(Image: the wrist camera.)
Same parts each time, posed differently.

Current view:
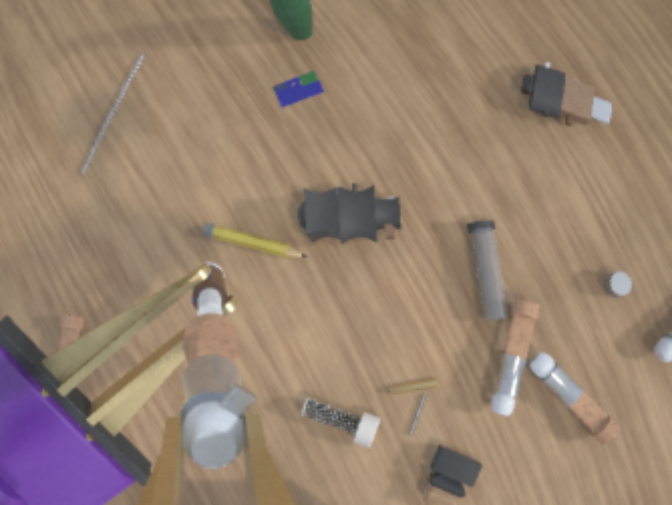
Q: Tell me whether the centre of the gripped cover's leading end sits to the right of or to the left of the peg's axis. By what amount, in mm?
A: 0.0 mm

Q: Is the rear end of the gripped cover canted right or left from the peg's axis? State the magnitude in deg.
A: 0 degrees

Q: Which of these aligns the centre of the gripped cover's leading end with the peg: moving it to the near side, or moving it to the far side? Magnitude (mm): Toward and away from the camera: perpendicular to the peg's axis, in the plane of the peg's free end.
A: 0.0 mm

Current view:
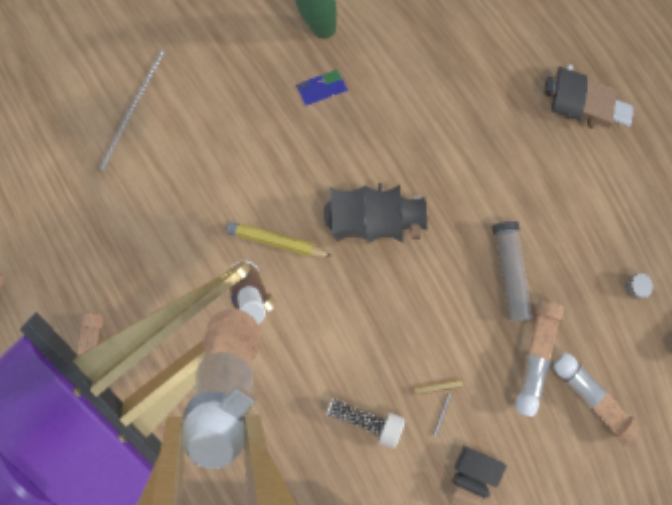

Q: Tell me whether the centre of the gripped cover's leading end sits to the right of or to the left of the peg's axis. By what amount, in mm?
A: 9.6 mm left

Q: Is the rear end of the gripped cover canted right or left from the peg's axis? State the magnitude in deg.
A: 7 degrees left

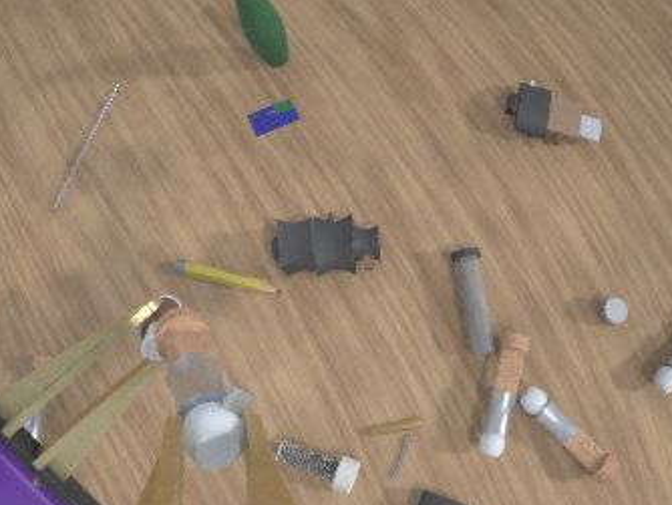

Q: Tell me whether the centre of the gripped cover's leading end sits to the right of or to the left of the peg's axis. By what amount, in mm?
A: 8.6 mm right

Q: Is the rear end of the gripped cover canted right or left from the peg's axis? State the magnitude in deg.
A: 10 degrees right

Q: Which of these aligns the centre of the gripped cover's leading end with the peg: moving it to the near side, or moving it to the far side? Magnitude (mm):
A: 10.5 mm to the far side

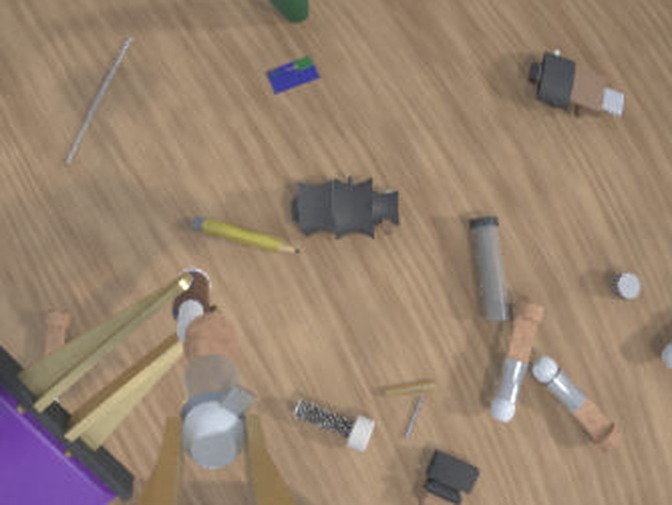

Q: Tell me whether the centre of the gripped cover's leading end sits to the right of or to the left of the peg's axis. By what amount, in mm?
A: 8.6 mm right

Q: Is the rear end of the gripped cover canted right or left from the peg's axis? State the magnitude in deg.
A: 0 degrees

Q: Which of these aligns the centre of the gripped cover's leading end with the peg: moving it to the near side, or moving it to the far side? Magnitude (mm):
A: 2.0 mm to the far side
